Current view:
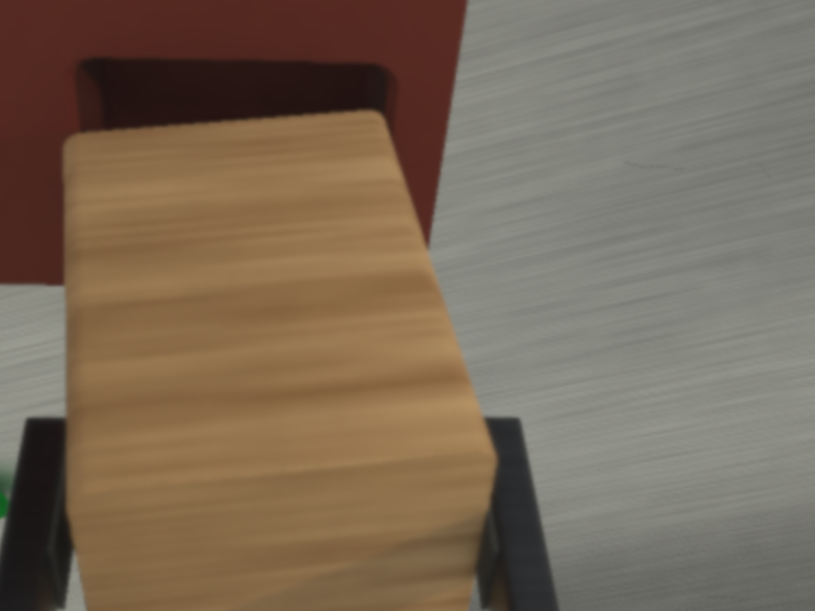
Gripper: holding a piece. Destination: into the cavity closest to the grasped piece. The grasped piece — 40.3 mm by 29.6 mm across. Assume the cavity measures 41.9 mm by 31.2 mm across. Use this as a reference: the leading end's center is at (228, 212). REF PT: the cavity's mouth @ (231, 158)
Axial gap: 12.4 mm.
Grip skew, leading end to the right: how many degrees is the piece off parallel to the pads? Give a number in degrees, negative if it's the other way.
-7
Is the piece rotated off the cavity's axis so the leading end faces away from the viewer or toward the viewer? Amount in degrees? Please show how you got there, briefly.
If it were straight, the piece would be seen about 43° from end-on
It's seen about 41° from end-on
Its tail end leans 43 - 41 = 2° toward the viewer, so its leading end points away from the viewer
So: 2° away
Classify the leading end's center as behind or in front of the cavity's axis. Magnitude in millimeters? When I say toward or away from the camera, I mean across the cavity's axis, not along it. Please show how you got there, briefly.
Leading end at (228, 212), cavity at (231, 158)
Gap along the axis ≈ 12.4 mm
Pushed straight in, it lands at (231, 152)
Its miss has a component of 6.4 px toward the viewer
Scale that way ≈ 5.52 px/mm
Offset = 6.4 / 5.52 = 1.2 mm
So: 1.2 mm in front
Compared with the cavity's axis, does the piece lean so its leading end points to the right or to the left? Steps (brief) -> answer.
Leading end at (228, 212)
50 mm back along its center line: (279, 527)
If it were straight, that would be at (215, 541)
The difference has a component of 62.8 px to the right
At about 9.74 px/mm, that's 62.8 / 9.74 = 6.4 mm
Its tail end leans asin(6.4 / 50) = 7° that way, so its leading end points to the left
So: Left
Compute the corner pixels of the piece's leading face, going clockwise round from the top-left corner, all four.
(61, 134), (385, 108), (373, 280), (86, 306)
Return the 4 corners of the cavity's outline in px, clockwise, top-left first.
(70, 63), (391, 70), (371, 242), (89, 236)
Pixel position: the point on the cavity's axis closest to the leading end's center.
(228, 219)
